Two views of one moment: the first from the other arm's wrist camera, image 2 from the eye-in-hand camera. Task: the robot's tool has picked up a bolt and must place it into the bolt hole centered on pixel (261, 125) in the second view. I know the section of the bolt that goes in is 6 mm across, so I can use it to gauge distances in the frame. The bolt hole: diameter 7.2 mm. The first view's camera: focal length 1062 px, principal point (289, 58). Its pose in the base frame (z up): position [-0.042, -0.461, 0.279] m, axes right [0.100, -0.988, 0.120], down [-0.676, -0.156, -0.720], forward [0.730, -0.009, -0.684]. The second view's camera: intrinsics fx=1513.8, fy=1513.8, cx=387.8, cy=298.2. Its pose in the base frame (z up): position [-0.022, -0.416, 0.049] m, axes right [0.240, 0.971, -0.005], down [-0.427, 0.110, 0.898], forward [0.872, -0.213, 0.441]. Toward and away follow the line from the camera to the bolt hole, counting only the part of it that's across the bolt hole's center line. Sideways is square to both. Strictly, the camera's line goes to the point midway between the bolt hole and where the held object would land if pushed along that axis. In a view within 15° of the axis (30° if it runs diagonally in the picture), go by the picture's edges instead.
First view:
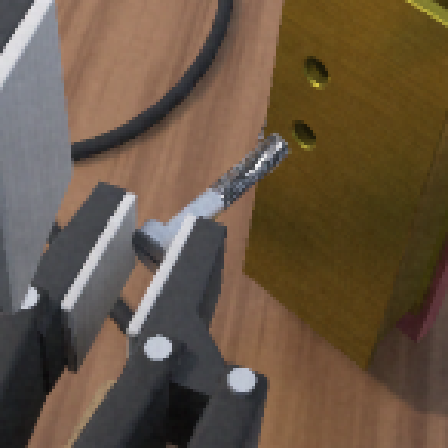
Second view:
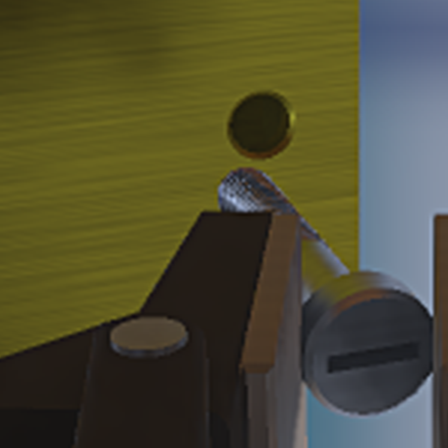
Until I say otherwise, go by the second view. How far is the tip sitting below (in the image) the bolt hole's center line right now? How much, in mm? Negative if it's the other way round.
-1.2
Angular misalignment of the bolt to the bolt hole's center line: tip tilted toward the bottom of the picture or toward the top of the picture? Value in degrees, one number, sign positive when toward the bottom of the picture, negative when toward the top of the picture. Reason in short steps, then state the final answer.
Tip at (244, 193)
30 mm back along its center line: (336, 309)
If it were straight, that would be at (341, 318)
The difference has a component of 10.5 px toward the top of the picture
At about 10.52 px/mm, that's 10.5 / 10.52 = 1.0 mm
Its rear end leans asin(1.0 / 30) = 2° that way, so its tip points toward the bottom of the picture
=> 2
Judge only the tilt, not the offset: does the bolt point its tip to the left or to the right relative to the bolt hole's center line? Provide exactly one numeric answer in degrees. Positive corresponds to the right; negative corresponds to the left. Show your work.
Tip at (244, 193)
30 mm back along its center line: (336, 309)
If it were straight, that would be at (341, 318)
The difference has a component of 4.9 px to the left
At about 11.31 px/mm, that's 4.9 / 11.31 = 0.4 mm
Its rear end leans asin(0.4 / 30) = 1° that way, so its tip points to the right
=> 1
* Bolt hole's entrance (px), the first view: (315, 72)
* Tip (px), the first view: (279, 144)
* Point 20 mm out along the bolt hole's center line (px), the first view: (258, 115)
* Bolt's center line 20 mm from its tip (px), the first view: (218, 198)
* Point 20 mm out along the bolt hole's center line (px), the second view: (315, 186)
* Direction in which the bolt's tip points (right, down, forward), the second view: [-0.34, -0.39, 0.86]
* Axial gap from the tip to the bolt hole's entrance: 22.2 mm
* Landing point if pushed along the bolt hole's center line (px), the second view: (191, 124)
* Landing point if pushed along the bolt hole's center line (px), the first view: (342, 94)
